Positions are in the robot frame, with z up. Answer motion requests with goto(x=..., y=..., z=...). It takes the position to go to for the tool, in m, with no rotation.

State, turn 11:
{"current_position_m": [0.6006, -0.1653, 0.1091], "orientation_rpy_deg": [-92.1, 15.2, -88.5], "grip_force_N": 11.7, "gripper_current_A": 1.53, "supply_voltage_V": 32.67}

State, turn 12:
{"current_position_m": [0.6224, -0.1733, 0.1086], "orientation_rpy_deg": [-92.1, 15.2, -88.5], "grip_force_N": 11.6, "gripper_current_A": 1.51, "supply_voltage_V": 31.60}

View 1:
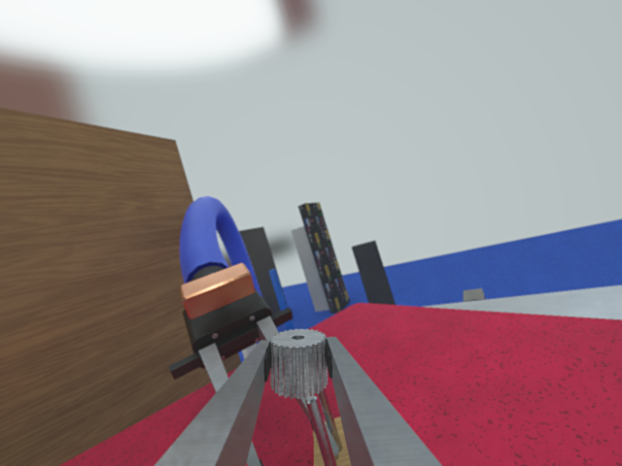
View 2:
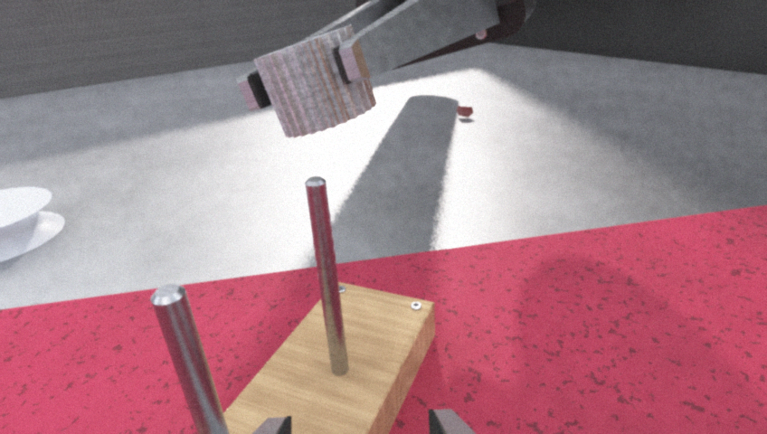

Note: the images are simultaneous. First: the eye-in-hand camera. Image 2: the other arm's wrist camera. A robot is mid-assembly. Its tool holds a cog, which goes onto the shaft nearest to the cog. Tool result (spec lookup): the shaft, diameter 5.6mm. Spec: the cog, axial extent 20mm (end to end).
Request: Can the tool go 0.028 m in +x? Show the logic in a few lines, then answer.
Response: Now at [0.6224, -0.1733, 0.1086]
Move by [0.0280, 0.0000, 0.0000]
x: 0.6224 + 0.0280 = 0.6504
y: -0.1733 + 0.0000 = -0.1733
z: 0.1086 + 0.0000 = 0.1086
Answer: goto(x=0.6504, y=-0.1733, z=0.1086)
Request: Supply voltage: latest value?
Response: 31.60 V
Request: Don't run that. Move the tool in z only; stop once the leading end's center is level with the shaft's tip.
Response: goto(x=0.6224, y=-0.1733, z=0.0956)
